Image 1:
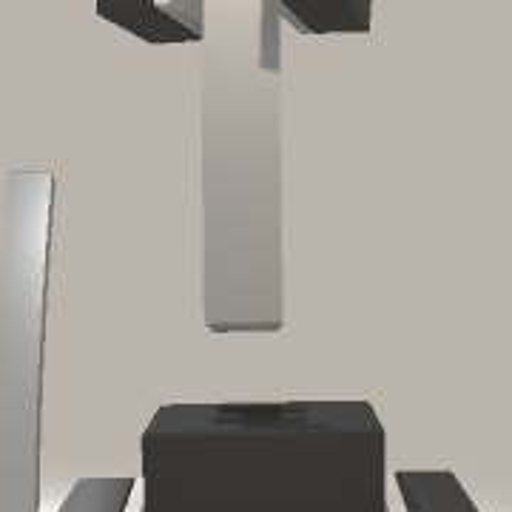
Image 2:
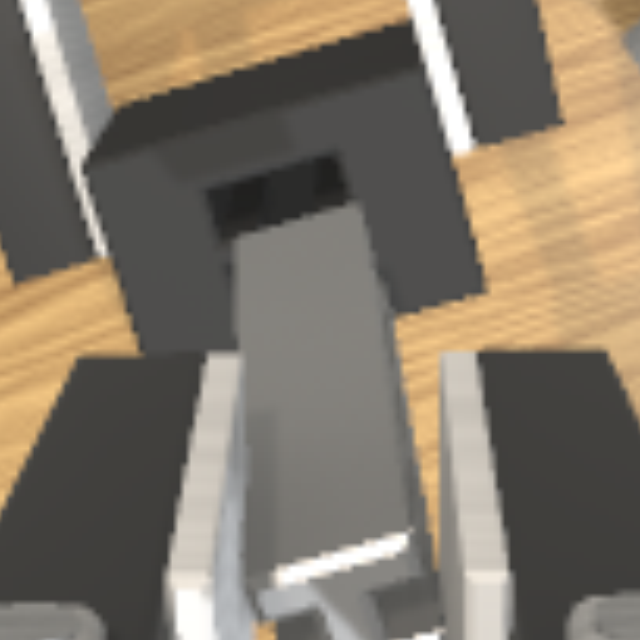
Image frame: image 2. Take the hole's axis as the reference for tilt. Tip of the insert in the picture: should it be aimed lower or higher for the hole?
lower
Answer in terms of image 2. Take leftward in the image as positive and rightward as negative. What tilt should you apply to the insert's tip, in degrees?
-3°
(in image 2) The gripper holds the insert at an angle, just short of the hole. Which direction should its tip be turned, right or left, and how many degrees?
Right, 3 degrees
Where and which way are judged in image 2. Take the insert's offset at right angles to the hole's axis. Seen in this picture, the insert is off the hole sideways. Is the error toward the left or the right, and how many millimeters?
Toward the right, 2.5 mm
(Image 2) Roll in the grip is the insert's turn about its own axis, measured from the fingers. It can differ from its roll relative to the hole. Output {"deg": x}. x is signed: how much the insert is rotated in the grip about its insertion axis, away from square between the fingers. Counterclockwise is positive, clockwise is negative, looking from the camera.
{"deg": 15}
